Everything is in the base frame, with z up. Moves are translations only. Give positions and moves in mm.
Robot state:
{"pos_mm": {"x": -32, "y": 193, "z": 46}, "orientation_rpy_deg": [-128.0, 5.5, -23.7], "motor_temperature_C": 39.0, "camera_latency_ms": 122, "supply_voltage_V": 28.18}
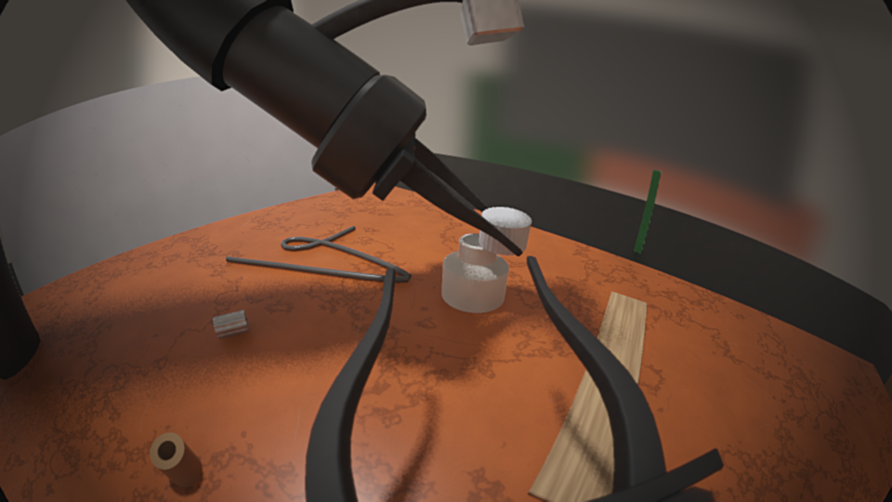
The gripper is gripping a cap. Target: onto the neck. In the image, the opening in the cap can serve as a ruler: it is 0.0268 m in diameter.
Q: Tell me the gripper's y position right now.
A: 193
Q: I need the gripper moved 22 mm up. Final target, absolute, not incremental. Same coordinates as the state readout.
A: {"x": -32, "y": 193, "z": 68}
